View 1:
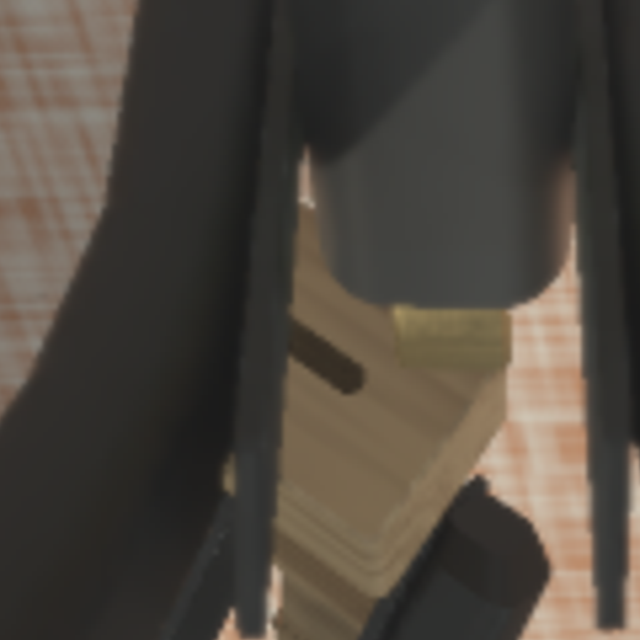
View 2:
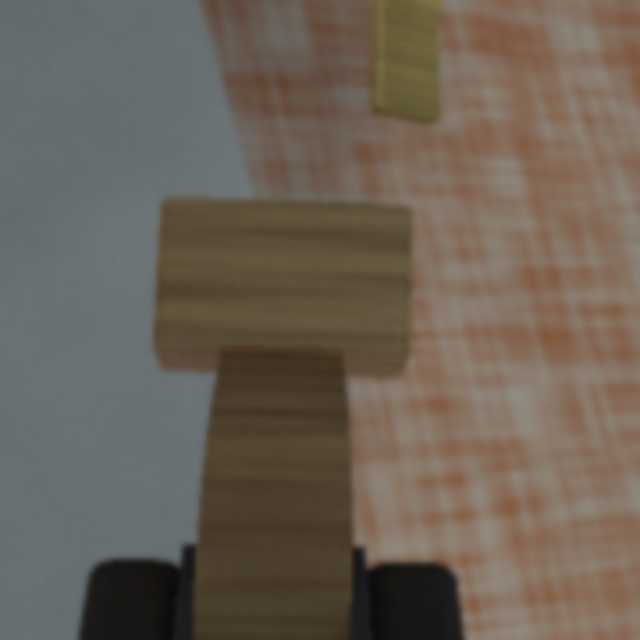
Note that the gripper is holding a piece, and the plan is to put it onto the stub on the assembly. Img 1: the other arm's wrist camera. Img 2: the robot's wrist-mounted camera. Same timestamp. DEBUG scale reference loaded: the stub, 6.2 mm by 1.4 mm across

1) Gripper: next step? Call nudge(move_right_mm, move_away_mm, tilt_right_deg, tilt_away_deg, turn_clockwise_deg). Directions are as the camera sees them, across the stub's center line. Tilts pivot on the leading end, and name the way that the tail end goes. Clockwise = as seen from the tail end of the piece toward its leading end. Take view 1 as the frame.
nudge(7.5, -4.6, 0, 0, 32)
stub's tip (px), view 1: (453, 359)
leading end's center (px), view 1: (315, 353)
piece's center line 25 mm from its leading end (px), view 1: (338, 494)
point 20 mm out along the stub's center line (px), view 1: (461, 478)
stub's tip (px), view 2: (403, 119)
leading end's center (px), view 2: (287, 220)
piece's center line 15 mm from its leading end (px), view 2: (279, 426)
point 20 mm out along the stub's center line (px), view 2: (398, 383)
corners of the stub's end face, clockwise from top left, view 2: (366, 114), (376, 110), (441, 125), (430, 128)
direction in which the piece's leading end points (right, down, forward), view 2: [0.02, -0.94, 0.33]
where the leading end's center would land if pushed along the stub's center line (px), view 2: (291, 108)
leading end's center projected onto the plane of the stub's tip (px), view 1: (306, 297)
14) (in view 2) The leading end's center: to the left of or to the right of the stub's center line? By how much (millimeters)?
9 mm left
